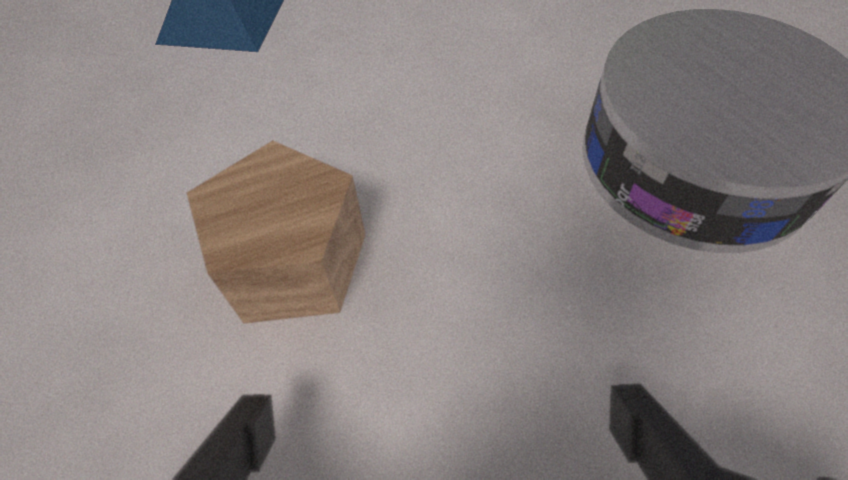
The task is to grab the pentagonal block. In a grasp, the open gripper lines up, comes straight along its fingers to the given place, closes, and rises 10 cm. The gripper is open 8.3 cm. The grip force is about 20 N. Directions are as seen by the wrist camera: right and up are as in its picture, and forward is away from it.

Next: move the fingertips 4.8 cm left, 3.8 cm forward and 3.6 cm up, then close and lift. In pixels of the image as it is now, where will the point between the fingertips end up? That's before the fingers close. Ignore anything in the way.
[286, 261]

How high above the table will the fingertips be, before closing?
1.3 cm

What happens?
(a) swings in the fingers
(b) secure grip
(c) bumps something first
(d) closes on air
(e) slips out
b
